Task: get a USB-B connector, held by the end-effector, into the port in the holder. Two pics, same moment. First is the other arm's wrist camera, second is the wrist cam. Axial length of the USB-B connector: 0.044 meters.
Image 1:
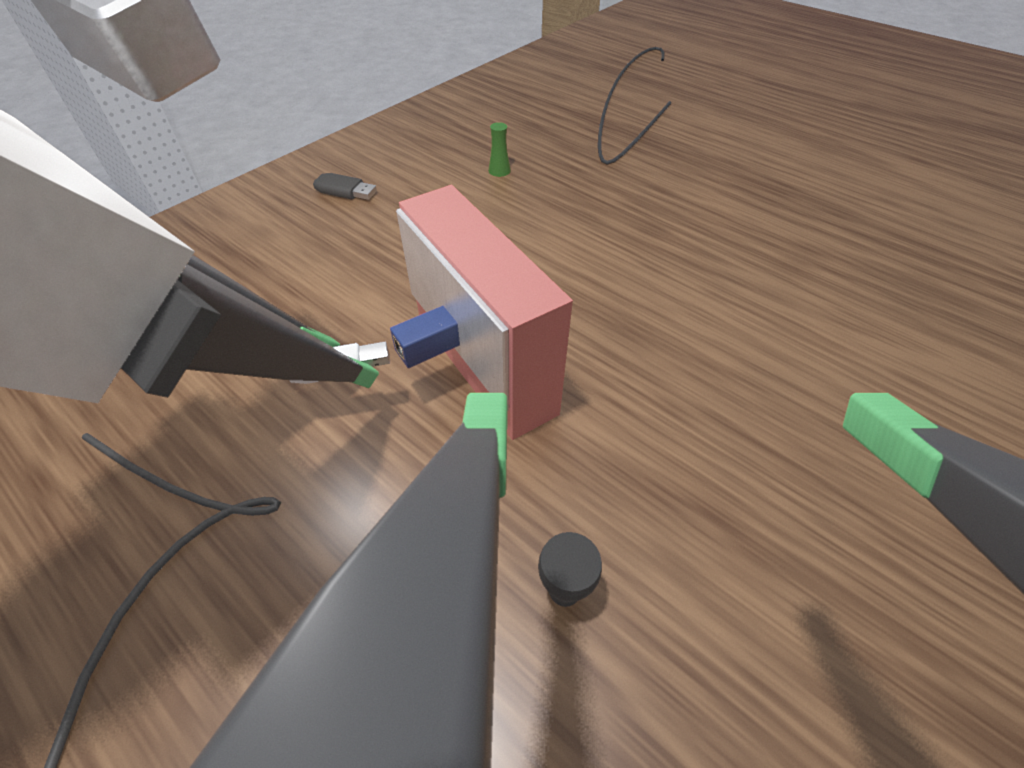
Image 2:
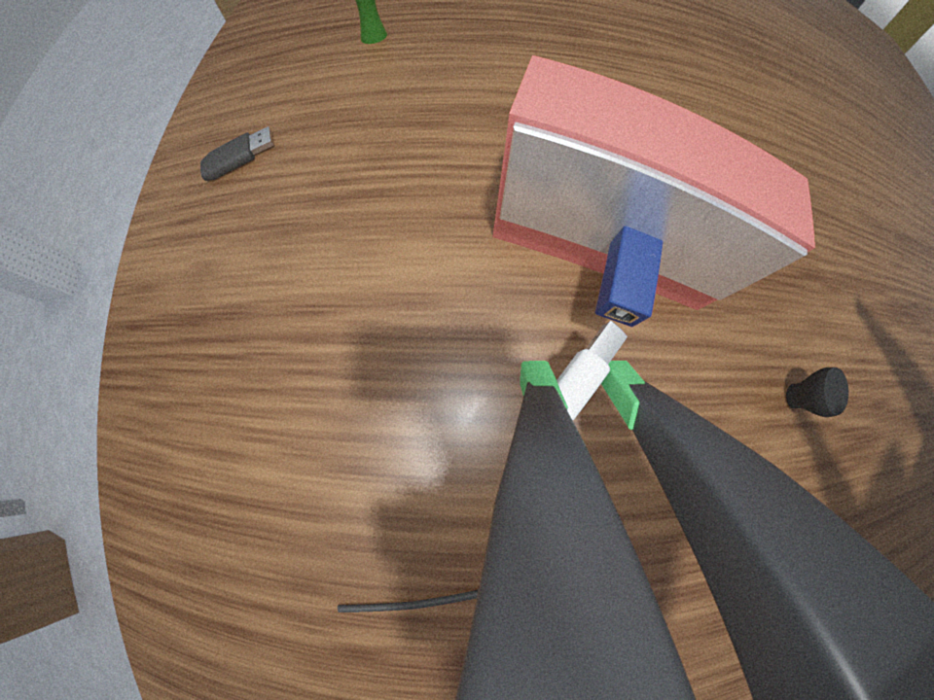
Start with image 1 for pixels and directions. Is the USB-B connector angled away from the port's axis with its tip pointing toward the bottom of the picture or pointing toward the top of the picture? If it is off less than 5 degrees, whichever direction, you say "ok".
down
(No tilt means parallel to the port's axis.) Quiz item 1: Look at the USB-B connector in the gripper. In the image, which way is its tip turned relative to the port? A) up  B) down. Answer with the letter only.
B
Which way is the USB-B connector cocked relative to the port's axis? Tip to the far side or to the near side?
near side
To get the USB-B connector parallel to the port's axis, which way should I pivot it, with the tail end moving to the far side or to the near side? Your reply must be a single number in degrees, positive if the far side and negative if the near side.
-17
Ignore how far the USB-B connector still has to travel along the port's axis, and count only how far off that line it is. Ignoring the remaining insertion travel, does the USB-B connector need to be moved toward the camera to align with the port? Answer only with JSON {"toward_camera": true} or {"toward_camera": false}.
{"toward_camera": true}
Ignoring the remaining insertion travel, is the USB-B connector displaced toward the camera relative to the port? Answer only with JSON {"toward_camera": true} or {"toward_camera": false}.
{"toward_camera": false}
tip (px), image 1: (388, 353)
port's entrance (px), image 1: (398, 348)
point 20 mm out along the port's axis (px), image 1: (356, 366)
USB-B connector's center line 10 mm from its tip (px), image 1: (365, 357)
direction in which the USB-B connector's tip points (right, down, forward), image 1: [0.98, -0.18, 0.09]
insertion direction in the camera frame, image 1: [0.84, -0.42, 0.34]
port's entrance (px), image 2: (621, 315)
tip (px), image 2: (615, 330)
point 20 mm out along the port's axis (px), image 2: (607, 376)
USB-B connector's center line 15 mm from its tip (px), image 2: (588, 368)
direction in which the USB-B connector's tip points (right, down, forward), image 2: [0.63, -0.77, 0.07]
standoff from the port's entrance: 5 mm
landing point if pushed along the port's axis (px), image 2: (618, 315)
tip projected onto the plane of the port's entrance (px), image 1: (398, 349)
